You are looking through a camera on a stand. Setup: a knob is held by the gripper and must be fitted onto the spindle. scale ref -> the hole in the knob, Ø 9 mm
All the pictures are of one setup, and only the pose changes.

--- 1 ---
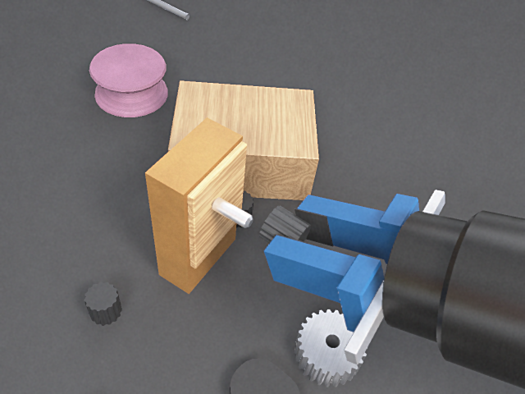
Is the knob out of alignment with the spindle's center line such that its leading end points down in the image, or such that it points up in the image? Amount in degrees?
3 degrees up
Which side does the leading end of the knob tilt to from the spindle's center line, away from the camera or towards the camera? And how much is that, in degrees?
1 degree towards
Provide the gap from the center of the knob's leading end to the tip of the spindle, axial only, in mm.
12

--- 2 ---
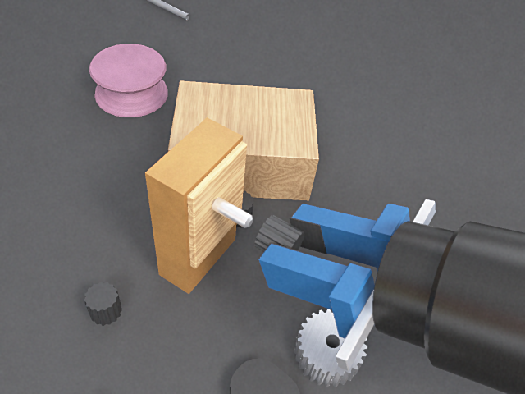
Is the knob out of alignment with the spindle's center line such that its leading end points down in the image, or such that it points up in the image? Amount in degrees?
0 degrees
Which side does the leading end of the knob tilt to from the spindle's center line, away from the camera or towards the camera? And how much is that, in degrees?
0 degrees
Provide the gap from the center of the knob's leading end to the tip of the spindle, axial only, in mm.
10

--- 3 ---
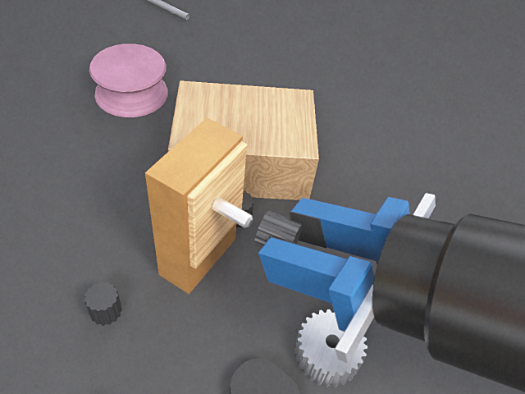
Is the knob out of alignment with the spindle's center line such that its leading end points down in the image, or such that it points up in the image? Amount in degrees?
7 degrees down
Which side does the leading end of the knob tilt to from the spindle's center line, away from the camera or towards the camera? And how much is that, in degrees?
4 degrees towards
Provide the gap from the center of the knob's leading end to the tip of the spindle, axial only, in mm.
8

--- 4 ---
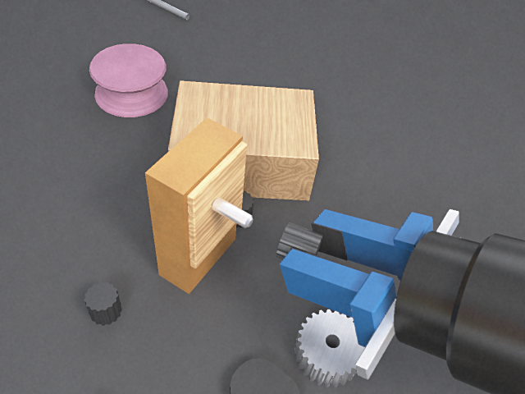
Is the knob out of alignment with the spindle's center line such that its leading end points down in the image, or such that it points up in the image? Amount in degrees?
9 degrees down
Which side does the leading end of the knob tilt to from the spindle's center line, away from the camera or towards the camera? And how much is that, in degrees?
6 degrees towards
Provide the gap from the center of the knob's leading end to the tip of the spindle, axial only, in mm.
22

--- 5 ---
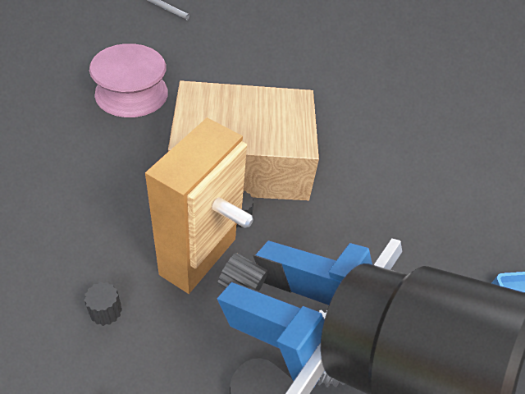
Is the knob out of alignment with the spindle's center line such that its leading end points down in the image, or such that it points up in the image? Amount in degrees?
1 degree down
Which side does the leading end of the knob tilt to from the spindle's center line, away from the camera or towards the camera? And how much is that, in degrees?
5 degrees towards
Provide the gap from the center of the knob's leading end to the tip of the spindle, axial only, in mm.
3

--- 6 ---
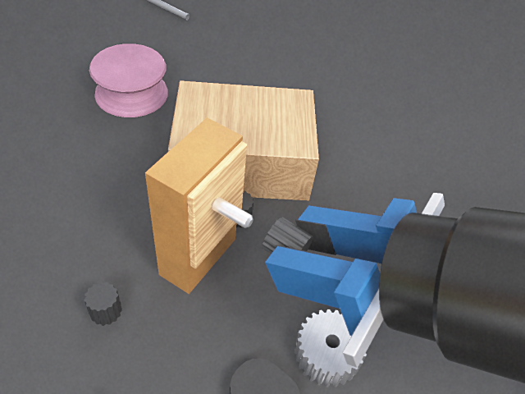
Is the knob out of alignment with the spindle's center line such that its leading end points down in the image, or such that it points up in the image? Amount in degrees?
3 degrees up
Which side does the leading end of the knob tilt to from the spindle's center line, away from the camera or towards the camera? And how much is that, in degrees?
1 degree towards
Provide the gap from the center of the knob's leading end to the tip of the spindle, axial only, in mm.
15

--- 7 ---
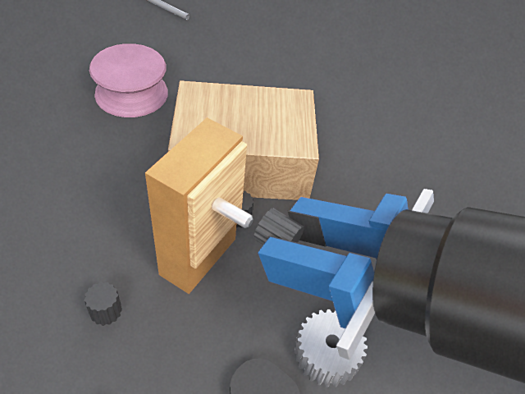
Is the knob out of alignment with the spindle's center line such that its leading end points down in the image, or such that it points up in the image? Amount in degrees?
2 degrees up
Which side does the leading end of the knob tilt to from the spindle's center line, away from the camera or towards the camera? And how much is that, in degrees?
1 degree towards
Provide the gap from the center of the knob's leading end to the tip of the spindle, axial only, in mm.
8

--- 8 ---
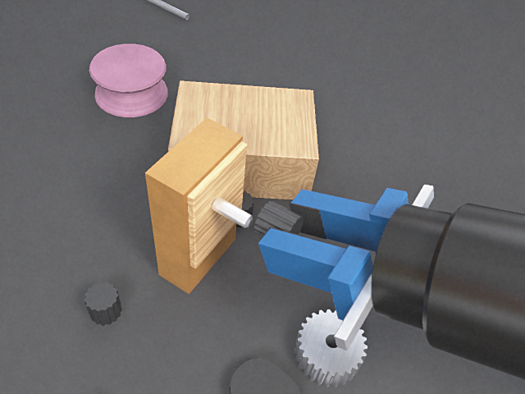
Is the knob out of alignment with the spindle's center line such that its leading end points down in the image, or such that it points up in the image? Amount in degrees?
2 degrees down
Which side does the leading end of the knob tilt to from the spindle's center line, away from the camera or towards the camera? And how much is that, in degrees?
3 degrees away
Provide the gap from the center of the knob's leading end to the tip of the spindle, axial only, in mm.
5
